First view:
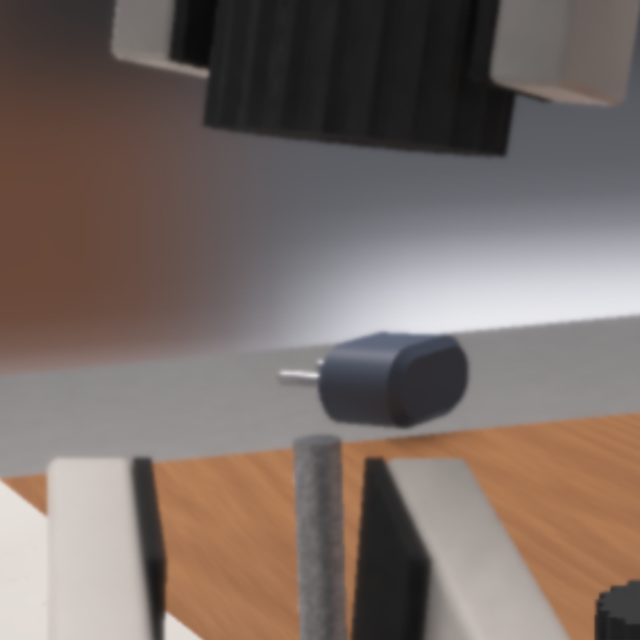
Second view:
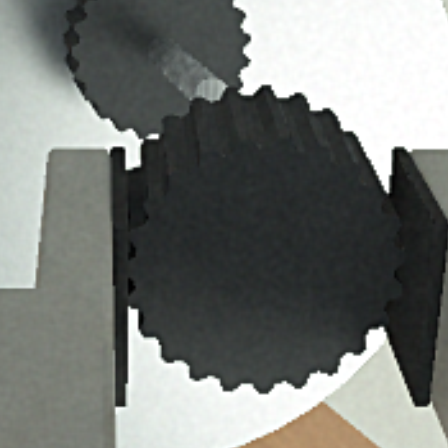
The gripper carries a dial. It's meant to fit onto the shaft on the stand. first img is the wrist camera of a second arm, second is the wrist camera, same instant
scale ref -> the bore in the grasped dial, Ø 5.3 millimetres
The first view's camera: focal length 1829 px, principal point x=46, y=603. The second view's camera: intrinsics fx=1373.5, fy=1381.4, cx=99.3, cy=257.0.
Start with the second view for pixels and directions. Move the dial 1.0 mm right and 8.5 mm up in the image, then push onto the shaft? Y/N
No. Tilt the dial's rear end 7° right and 8° up in the image, pivoting on its leading end. Then make that move, and push it straight on.

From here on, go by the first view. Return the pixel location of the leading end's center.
x=352, y=141

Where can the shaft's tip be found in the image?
x=317, y=439

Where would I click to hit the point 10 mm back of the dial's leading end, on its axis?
x=366, y=41

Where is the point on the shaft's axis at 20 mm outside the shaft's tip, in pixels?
x=311, y=247

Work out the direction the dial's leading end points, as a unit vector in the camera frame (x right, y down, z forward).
[-0.10, 0.97, 0.23]

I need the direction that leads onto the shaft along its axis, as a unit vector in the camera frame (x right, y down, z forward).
[0.07, 0.96, 0.29]

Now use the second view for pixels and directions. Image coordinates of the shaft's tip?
x=211, y=96

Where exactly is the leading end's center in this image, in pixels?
x=248, y=207

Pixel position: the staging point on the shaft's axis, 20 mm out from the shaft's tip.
x=241, y=123

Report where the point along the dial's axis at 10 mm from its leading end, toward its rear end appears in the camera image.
x=257, y=241

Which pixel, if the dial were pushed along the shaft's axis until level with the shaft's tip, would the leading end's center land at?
x=203, y=155

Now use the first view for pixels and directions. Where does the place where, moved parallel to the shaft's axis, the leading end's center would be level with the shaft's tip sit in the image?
x=359, y=423
